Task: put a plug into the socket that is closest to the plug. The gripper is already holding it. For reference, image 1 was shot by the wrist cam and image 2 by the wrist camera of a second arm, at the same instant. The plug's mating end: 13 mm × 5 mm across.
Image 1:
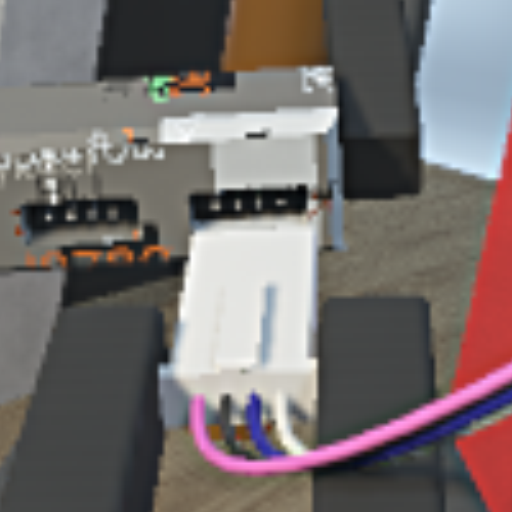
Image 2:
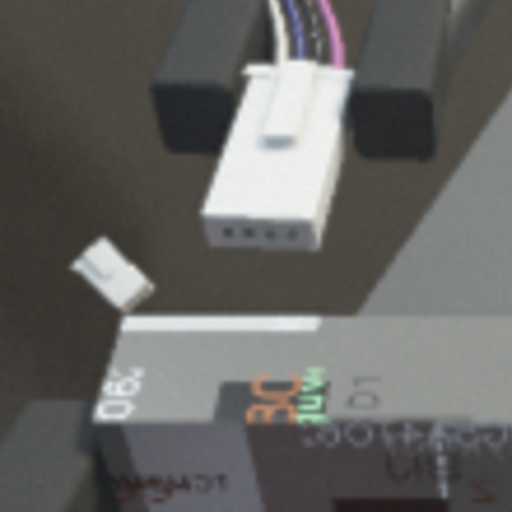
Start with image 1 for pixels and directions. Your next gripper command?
Swing the plug's tail end 3.3° to the right, pivoting on its leading end. Shift the plug 0.8 mm to the left and 4.9 mm further from the camera. Then guide it straight in.
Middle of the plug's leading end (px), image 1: [256, 249]
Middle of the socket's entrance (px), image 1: [248, 211]
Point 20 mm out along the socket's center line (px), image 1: [249, 297]
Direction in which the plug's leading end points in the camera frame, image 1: [0.02, -0.47, 0.88]
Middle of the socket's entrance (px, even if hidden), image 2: [249, 378]
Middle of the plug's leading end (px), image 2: [259, 233]
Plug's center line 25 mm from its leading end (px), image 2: [300, 103]
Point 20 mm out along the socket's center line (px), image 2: [276, 257]
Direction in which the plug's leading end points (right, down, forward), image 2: [-0.07, 0.70, -0.71]
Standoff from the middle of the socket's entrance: 18.6 mm
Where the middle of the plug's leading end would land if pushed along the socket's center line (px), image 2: [232, 346]
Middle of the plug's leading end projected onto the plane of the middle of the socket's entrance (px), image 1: [254, 172]
